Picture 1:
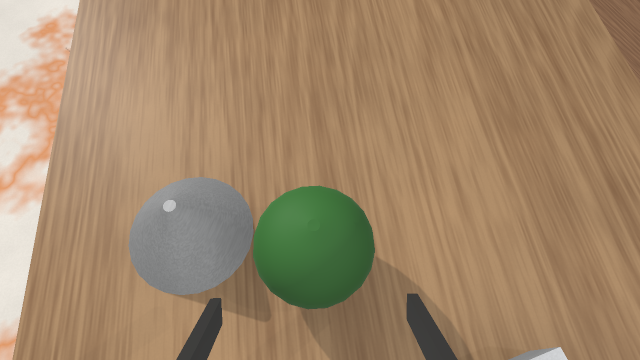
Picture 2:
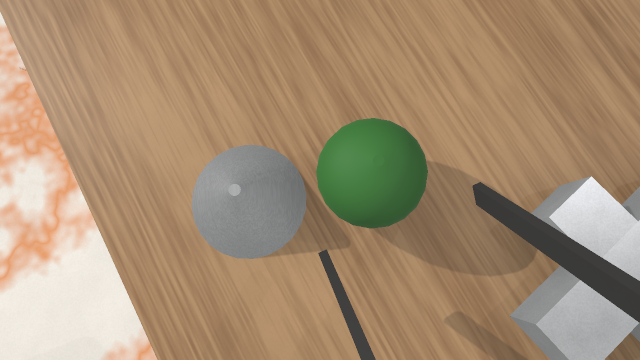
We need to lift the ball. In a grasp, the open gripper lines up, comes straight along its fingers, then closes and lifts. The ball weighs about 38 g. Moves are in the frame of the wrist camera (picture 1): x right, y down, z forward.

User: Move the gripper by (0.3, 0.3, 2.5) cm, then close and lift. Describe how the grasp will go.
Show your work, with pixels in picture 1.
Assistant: Open fingertips: (244, 296) and (399, 292)
Their height above the table: 1.5 cm
Way in: clear.
The fingers overlap it by 1.6 cm from their tips.
They meet a corner or a slope.
That's too steep for friction to hold.
Answer: It slips out as the fingers close.

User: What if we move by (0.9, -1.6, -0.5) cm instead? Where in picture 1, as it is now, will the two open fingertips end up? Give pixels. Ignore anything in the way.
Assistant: (245, 266) and (436, 262)

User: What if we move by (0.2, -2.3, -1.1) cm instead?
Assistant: (218, 249) and (418, 245)
